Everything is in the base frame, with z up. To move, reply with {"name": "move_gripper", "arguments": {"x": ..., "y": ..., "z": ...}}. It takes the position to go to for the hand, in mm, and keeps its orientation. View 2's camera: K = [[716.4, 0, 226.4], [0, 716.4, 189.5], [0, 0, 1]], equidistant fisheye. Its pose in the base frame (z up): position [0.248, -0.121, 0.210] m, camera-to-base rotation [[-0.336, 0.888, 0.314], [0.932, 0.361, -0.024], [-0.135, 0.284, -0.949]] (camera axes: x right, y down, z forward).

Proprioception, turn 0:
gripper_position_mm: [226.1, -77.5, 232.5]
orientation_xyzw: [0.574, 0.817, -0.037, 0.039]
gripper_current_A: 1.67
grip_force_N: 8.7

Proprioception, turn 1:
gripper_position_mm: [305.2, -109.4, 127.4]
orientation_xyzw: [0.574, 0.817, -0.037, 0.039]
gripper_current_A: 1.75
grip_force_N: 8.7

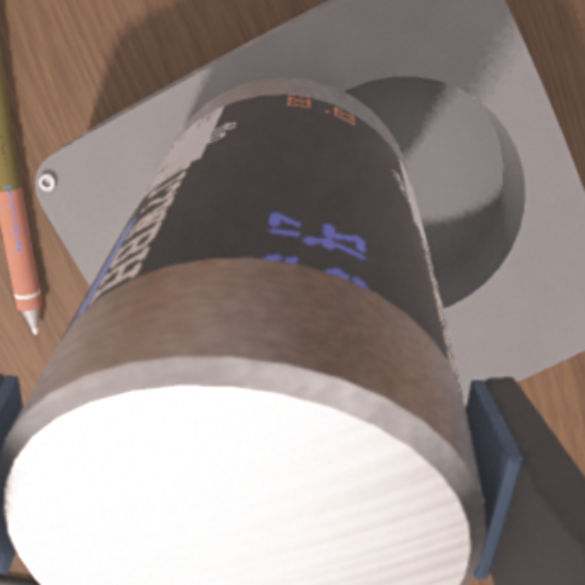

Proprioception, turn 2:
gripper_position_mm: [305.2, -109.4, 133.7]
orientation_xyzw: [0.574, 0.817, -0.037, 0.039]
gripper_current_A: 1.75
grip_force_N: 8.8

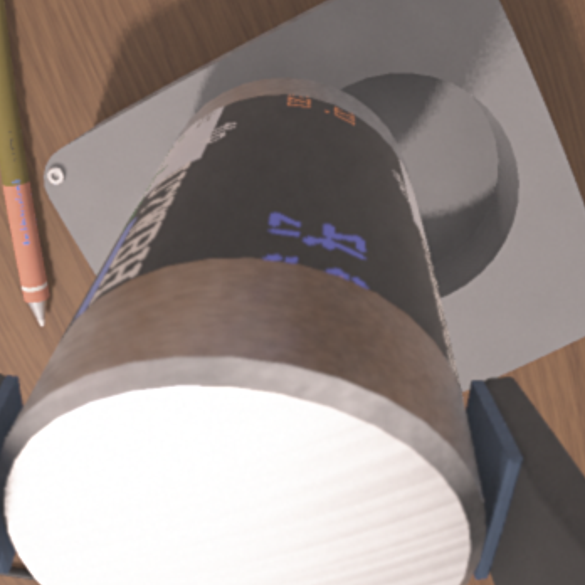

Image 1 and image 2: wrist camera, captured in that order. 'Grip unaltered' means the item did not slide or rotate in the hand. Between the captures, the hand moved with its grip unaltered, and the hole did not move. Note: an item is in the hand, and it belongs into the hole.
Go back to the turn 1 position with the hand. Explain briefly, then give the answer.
Now at [305.2, -109.4, 133.7]
Move by [0.0, 0.0, -6.3]
x: 305.2 + 0.0 = 305.2
y: -109.4 + 0.0 = -109.4
z: 133.7 - 6.3 = 127.4
=> {"name": "move_gripper", "arguments": {"x": 305.2, "y": -109.4, "z": 127.4}}
